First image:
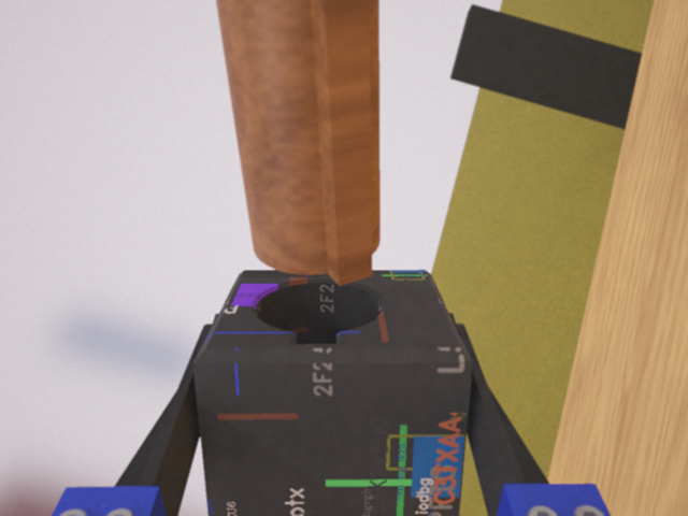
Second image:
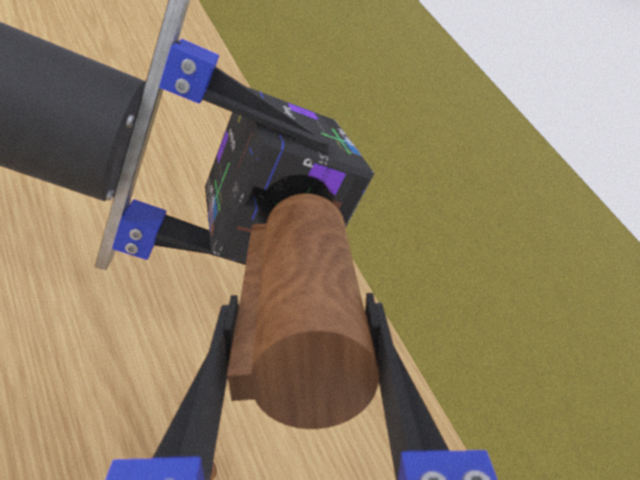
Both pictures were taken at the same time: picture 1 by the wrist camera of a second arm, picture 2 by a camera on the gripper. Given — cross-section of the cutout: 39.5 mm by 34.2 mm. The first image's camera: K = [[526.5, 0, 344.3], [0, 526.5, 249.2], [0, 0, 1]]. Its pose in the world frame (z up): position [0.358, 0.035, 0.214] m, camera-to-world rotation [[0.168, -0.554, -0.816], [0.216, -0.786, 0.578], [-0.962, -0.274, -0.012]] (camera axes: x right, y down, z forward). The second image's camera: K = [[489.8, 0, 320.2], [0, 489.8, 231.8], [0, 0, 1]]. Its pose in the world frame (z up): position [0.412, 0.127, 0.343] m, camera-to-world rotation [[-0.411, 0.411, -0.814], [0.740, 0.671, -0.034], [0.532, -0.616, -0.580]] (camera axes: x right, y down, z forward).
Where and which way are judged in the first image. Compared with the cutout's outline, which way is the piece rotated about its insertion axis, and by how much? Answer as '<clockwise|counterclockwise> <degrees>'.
counterclockwise 26
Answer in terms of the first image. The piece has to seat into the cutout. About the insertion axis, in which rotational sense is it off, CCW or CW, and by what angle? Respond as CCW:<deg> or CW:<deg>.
CCW:26
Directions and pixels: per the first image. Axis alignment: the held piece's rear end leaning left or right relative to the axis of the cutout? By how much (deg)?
Left, 3 deg
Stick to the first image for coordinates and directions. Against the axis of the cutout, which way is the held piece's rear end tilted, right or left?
Left
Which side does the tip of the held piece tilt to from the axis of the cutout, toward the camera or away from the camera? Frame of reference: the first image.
Away
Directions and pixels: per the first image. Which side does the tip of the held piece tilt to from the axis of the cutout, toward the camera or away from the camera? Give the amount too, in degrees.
Away, 13 deg
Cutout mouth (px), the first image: (318, 302)
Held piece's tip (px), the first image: (316, 239)
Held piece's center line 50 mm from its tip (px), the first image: (301, 35)
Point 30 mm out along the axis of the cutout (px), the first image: (317, 194)
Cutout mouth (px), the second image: (296, 209)
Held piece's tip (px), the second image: (305, 230)
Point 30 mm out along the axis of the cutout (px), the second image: (311, 247)
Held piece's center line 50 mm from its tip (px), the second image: (309, 297)
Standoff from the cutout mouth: 18.0 mm
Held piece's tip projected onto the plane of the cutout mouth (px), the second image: (297, 209)
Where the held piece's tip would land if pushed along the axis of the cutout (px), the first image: (317, 302)
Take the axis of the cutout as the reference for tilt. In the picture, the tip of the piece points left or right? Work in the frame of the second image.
right
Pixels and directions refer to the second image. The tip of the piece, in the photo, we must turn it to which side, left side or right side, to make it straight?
left
